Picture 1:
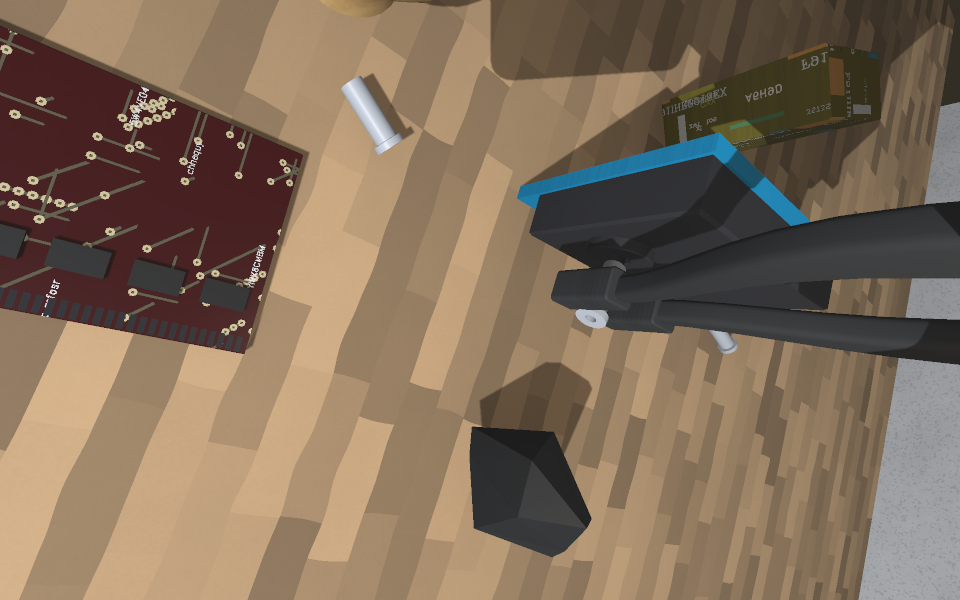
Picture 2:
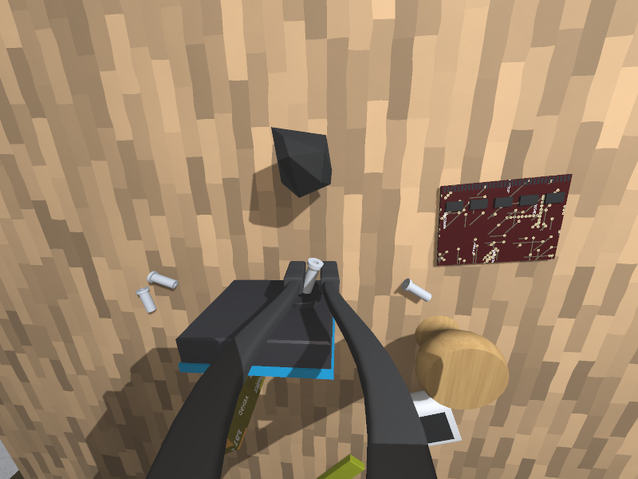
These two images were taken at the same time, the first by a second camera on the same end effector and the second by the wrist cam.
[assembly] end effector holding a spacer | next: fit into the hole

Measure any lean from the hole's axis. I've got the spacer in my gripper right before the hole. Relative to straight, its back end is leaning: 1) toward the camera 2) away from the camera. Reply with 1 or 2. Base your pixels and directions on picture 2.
1

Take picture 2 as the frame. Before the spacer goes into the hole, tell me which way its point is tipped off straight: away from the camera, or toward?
Away

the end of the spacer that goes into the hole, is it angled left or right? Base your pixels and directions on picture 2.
left

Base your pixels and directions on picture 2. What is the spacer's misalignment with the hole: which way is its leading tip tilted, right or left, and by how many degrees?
Left, 19 degrees

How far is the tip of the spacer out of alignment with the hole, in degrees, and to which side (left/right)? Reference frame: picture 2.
19 degrees, left

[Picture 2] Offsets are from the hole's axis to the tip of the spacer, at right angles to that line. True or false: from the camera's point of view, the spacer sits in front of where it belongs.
True

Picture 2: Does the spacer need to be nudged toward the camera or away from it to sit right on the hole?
Away from it

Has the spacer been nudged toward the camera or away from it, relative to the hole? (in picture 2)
Toward it

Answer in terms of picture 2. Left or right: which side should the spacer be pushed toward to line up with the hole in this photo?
left

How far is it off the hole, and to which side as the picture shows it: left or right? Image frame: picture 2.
1.1 mm to the right
